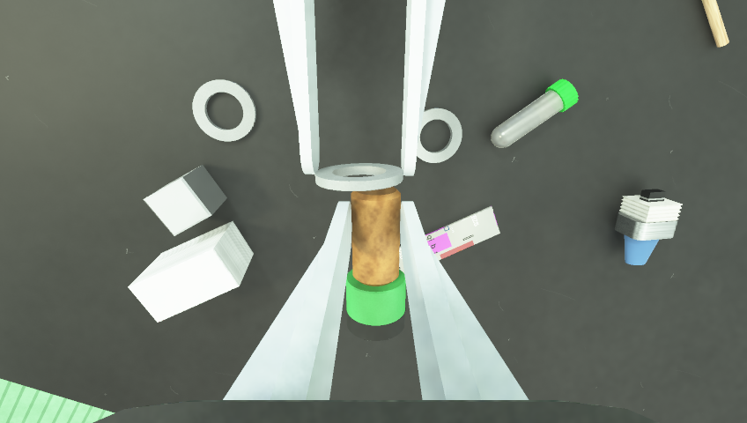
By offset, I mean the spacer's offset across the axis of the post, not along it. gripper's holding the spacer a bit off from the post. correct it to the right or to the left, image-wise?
to the right
